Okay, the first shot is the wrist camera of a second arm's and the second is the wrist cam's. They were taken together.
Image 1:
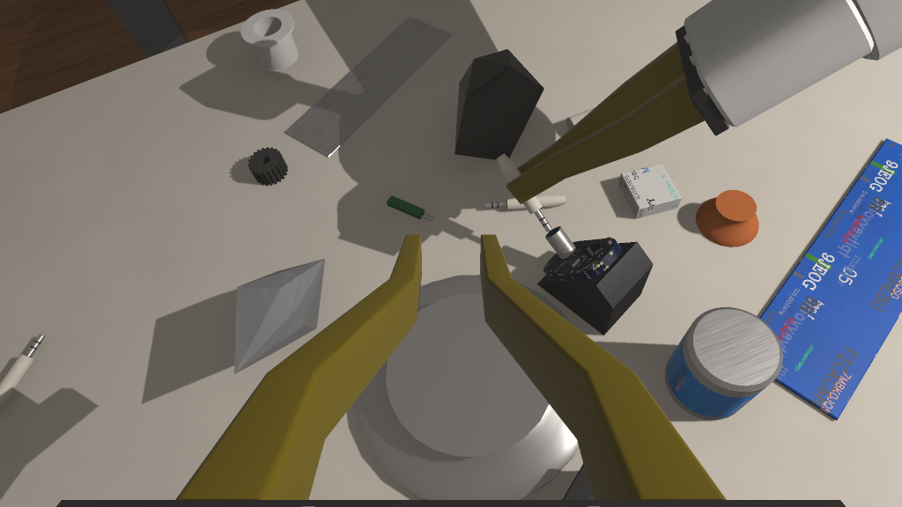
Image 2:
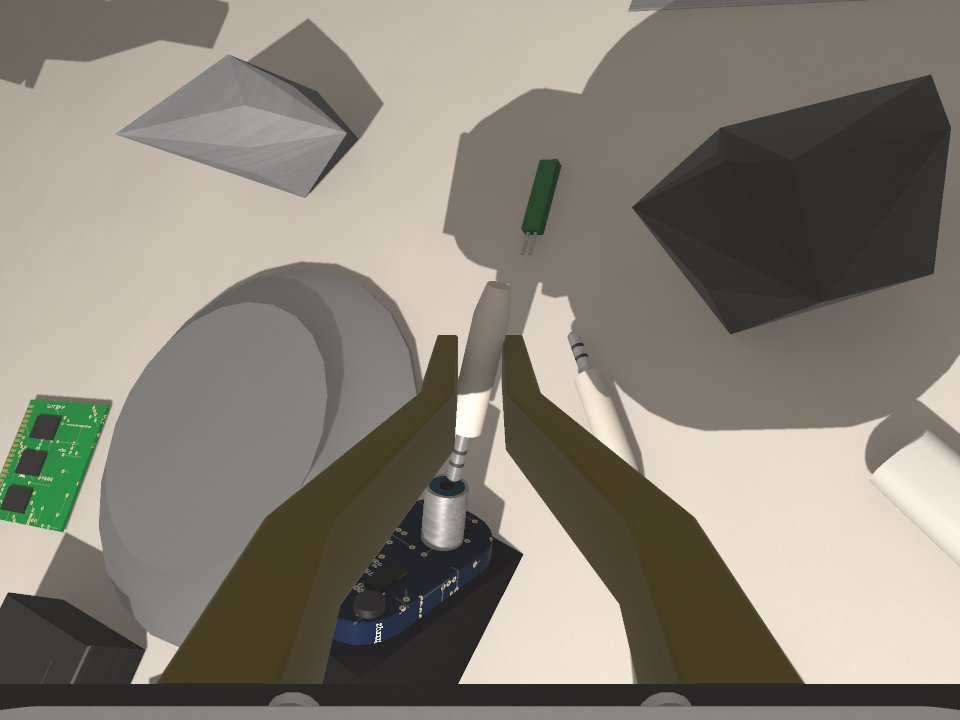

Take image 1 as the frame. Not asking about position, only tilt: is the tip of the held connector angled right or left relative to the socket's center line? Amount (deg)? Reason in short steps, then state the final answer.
Tip at (549, 230)
30 mm back along its center line: (520, 186)
If it were straight, that would be at (518, 188)
The difference has a component of 2.8 px right
At about 1.86 px/mm, that's 2.8 / 1.86 = 1.5 mm
Its rear end leans asin(1.5 / 30) = 3° that way, so its tip points left
Answer: left, 3°
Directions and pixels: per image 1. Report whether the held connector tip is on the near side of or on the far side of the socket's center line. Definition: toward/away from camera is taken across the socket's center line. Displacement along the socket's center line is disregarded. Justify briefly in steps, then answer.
Image 1: tip at (549, 230), socket at (552, 232)
Image 2: tip at (453, 478), socket at (447, 485)
Let g be the gap along the axis, d the offset away from image 1's camera, and s the offset to the right in image 1
s ≈ -0.9 mm
In image 1 it looks 1.6 mm out along the axis: 0.96 g + 0.29 d = 1.6
In image 2 it looks 1.3 mm across the axis (right is positive): 0.91 d + 0.41 s = 1.3
Solving: g = 1.1 mm, d = 1.8 mm
Answer: far side
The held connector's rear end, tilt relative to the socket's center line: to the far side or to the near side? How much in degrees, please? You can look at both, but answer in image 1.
far side, 6°
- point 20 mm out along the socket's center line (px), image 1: (531, 203)
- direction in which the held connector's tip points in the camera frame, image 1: [0.57, 0.82, 0.12]
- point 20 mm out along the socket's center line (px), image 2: (454, 411)
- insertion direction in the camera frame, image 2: [-0.10, 0.91, 0.40]
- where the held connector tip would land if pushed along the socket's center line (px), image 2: (452, 482)
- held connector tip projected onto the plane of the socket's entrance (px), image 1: (551, 232)
